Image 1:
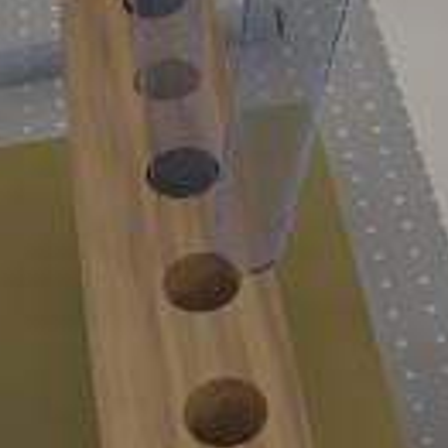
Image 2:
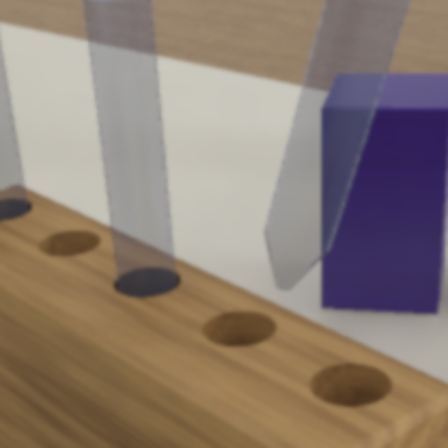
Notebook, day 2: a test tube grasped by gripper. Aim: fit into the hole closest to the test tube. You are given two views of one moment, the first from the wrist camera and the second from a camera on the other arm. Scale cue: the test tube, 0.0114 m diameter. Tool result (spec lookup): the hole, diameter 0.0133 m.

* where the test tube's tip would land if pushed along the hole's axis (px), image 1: (243, 299)
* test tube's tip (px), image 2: (283, 285)
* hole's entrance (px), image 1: (201, 282)
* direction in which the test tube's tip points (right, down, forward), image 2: [-0.16, 0.68, 0.72]
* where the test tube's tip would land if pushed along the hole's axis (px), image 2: (284, 325)
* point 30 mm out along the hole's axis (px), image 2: (230, 166)
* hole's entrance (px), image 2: (239, 328)
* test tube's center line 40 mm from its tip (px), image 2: (345, 72)

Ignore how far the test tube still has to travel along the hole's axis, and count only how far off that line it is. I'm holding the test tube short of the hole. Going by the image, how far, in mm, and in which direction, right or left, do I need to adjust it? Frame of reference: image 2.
8.0 mm, left

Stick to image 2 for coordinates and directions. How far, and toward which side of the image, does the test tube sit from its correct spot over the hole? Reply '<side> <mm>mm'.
right 8.0mm

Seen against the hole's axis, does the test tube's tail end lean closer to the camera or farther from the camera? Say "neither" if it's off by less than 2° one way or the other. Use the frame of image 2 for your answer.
closer

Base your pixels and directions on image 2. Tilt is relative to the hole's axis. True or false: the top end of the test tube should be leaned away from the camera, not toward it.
True
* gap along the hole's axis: 7.8 mm
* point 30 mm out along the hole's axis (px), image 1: (191, 153)
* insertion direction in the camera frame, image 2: [0.08, 0.82, 0.57]
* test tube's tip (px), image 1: (241, 268)

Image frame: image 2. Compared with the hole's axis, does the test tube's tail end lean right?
yes

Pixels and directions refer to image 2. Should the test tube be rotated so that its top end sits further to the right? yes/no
no

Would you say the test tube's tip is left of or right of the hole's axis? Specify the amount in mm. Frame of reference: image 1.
right, 6.6 mm

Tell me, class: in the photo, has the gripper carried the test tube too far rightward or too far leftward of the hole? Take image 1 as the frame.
It has carried it too far rightward.
